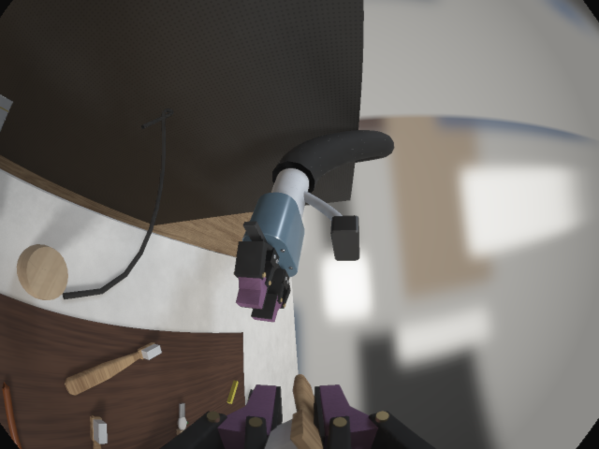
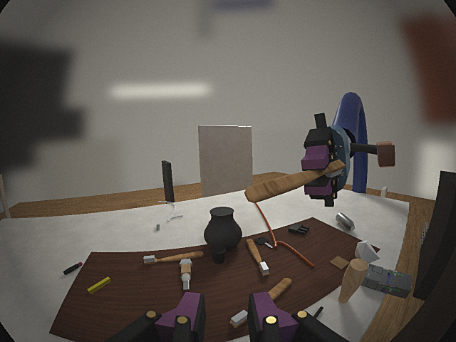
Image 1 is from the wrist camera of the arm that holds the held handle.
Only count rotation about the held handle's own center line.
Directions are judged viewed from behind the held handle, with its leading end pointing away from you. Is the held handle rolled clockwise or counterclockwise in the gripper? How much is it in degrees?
31.8° counterclockwise
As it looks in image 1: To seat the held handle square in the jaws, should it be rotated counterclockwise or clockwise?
Clockwise
